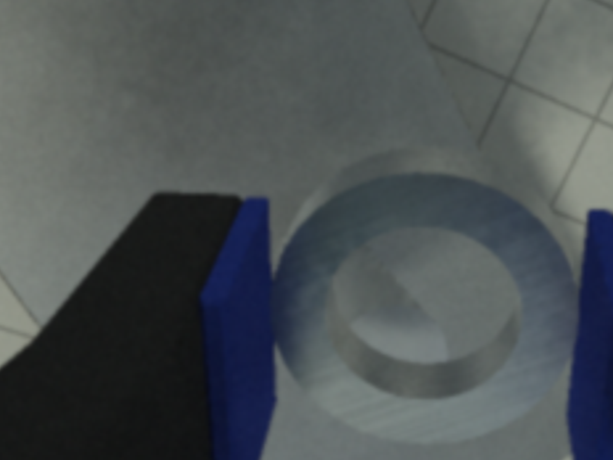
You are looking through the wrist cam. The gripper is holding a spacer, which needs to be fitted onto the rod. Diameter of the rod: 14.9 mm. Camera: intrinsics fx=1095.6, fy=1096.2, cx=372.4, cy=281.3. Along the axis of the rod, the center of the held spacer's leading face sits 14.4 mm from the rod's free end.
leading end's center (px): (425, 283)
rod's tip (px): (390, 362)
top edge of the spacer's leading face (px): (427, 145)
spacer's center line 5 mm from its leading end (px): (423, 306)
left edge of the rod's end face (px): (331, 369)
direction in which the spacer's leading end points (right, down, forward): [0.08, -0.46, 0.89]
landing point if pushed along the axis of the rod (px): (386, 243)

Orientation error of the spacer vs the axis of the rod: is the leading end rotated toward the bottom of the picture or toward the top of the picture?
up

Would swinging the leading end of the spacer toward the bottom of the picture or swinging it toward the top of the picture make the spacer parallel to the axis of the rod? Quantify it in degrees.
down, 7°

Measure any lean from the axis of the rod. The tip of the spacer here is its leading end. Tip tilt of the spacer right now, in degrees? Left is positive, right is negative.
-20°

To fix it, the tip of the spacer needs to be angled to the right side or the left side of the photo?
It needs to be angled to the left side.

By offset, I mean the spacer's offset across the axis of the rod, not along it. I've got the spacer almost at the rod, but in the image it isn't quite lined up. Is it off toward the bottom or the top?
top
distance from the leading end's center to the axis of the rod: 15 mm
